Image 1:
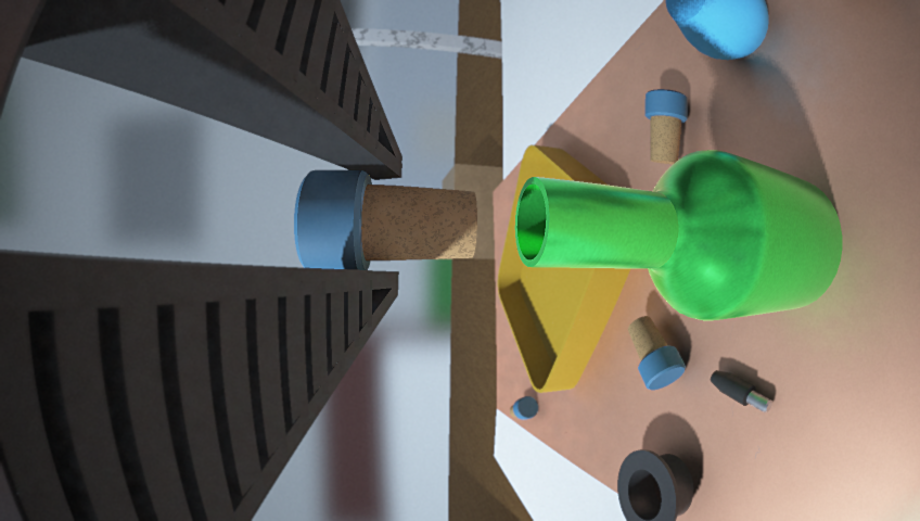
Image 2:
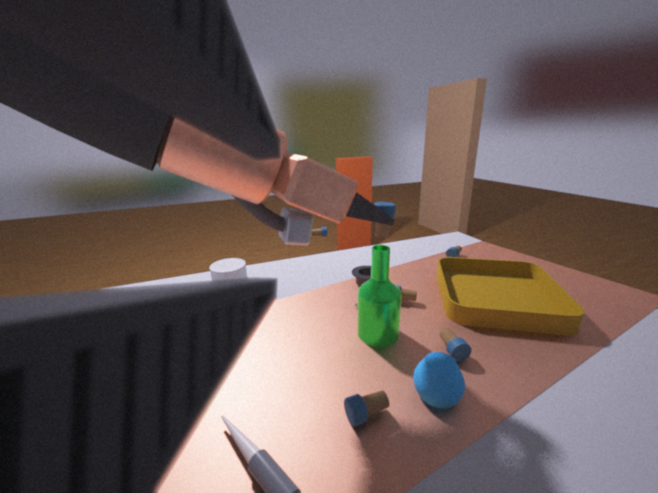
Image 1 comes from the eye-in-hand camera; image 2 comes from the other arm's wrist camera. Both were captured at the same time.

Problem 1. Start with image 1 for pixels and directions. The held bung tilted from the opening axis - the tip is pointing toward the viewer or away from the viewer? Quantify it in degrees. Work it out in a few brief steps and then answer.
If it were straight, the held bung would be seen about 77° from end-on
It's seen about 82° from end-on
Its tail end leans 82 - 77 = 5° away from the viewer, so its tip points toward the viewer
Answer: 5° toward
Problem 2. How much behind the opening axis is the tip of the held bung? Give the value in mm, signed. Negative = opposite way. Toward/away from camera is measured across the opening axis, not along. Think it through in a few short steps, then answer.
Image 1: tip at [472, 224], opening at [530, 221]
Image 2: tip at [381, 236], opening at [381, 247]
Let g be the gap along the axis, d the offset away from image 1's camera, and s the offset downward in image 1
s ≈ 1.2 mm
In image 1 it looks 11.8 mm out along the axis: 0.93 g + 0.37 d = 11.8
In image 2 it looks -0.1 mm across the axis (right is positive): 0.91 d - 0.41 s = -0.1
Solving: g = 12.5 mm, d = 0.4 mm
Answer: +0.4
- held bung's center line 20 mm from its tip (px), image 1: [374, 222]
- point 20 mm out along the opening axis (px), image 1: [436, 217]
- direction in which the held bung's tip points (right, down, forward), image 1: [0.99, 0.02, 0.10]
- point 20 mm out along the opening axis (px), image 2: [381, 229]
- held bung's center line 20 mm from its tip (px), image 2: [383, 217]
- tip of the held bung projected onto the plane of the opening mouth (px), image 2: [380, 247]
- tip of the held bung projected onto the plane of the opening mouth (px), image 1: [529, 227]
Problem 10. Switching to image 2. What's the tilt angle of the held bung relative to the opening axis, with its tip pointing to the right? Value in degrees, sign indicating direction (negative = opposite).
-5
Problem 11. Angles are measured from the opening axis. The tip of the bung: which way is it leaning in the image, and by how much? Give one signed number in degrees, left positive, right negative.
5°
